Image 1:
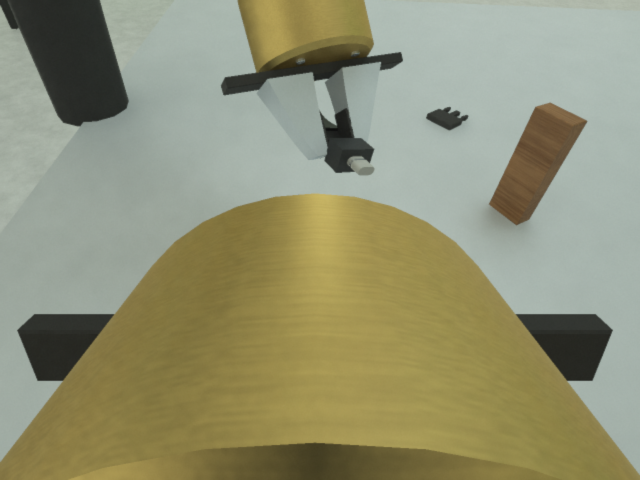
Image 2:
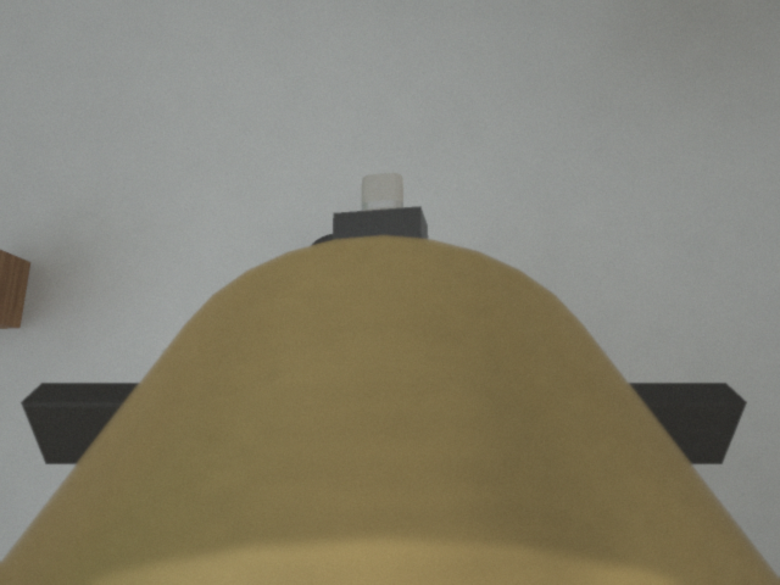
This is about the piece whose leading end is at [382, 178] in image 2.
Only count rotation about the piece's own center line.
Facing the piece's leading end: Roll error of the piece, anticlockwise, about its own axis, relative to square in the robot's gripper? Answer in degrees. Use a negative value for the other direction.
-12
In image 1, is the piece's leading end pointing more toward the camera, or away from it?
toward
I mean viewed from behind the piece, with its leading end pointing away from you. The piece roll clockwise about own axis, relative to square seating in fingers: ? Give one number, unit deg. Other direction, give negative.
-12
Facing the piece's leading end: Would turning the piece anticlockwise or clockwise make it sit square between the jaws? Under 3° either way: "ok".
anticlockwise
